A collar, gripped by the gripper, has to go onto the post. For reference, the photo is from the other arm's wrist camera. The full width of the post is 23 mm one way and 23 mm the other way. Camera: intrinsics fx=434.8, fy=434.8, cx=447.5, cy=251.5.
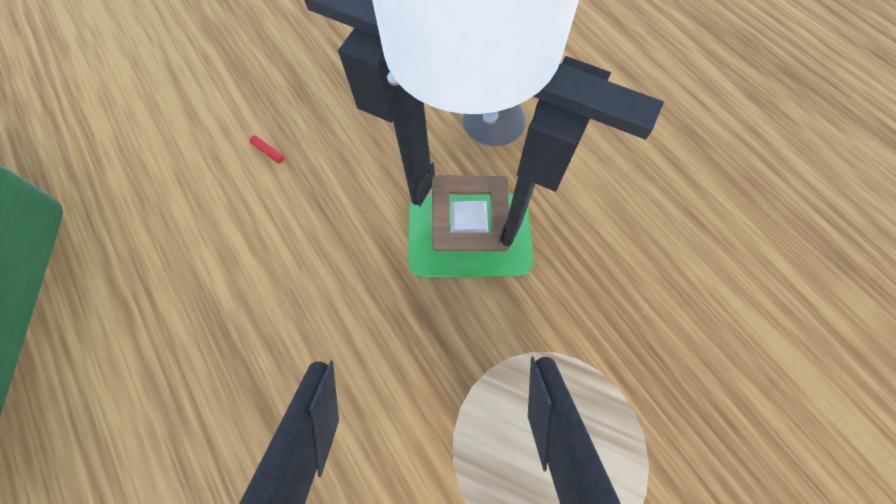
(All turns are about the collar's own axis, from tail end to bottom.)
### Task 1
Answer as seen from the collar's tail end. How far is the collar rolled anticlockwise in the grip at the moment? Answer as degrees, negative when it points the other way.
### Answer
27
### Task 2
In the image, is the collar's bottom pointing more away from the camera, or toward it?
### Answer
Away
